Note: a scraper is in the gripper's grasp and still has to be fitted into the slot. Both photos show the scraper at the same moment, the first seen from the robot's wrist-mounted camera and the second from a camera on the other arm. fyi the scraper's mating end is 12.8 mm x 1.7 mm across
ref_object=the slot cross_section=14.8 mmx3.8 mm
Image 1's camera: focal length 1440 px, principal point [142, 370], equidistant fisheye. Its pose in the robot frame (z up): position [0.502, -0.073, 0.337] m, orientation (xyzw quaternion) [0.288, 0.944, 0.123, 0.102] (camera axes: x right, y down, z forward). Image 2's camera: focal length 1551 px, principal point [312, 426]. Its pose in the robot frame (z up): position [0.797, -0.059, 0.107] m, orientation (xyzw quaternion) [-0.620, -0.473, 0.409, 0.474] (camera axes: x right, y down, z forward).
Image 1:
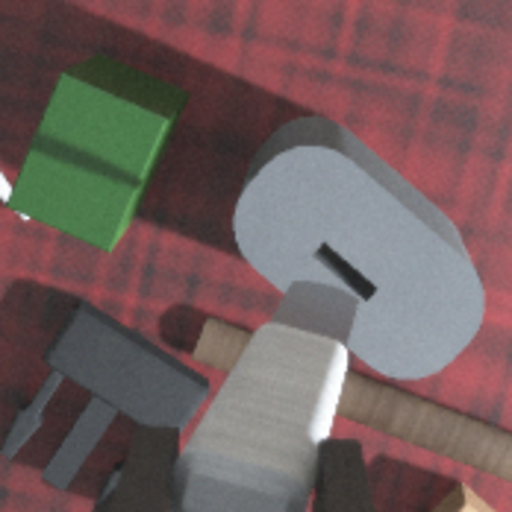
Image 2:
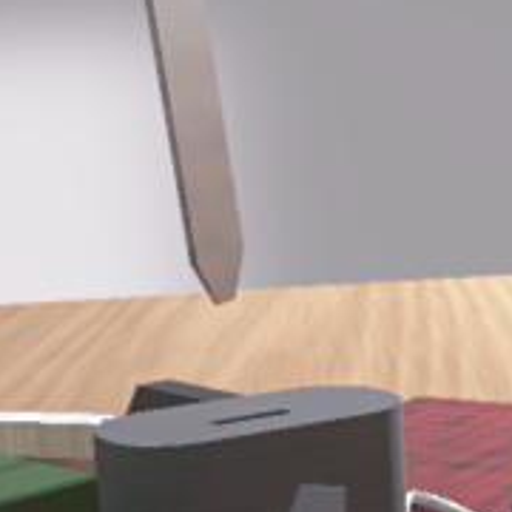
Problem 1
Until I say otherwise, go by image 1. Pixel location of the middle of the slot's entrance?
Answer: [345, 272]

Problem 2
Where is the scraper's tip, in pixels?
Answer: [328, 287]

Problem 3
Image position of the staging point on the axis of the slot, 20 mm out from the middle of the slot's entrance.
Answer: [347, 295]

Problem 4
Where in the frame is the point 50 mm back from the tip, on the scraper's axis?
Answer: [305, 341]

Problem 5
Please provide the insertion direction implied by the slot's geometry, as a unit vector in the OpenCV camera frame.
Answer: [0.12, -0.29, 0.95]

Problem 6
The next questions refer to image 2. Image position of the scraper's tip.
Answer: [225, 302]

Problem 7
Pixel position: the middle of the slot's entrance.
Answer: [251, 417]

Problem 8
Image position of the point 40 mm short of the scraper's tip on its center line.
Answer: [185, 64]

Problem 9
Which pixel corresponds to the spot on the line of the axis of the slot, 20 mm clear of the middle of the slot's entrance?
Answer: [243, 303]

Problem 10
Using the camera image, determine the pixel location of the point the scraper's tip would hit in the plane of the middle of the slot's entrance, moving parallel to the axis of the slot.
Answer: [233, 421]

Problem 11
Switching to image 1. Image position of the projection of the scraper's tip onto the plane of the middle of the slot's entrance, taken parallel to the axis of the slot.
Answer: [327, 263]

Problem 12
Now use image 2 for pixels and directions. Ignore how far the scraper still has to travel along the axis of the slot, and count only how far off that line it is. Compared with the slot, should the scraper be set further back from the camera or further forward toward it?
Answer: Further back

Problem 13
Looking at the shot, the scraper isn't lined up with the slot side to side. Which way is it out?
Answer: Left

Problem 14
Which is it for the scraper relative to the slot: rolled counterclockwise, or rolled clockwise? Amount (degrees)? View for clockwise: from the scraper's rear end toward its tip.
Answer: Counterclockwise, 26 deg

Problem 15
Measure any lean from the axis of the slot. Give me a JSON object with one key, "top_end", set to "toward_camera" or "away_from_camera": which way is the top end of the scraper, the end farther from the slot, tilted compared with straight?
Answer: {"top_end": "toward_camera"}

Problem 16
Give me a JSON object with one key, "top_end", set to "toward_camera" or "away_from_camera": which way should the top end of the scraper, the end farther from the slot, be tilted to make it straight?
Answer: {"top_end": "away_from_camera"}

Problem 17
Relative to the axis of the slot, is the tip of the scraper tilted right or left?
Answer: Right

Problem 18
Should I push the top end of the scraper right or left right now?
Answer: Right

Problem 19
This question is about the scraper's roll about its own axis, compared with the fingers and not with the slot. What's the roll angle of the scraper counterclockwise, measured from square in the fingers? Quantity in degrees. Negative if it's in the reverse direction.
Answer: -11

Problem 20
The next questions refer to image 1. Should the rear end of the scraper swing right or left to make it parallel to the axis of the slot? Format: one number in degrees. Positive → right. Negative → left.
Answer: 4

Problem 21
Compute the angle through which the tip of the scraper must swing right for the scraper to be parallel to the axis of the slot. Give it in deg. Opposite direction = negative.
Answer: -4
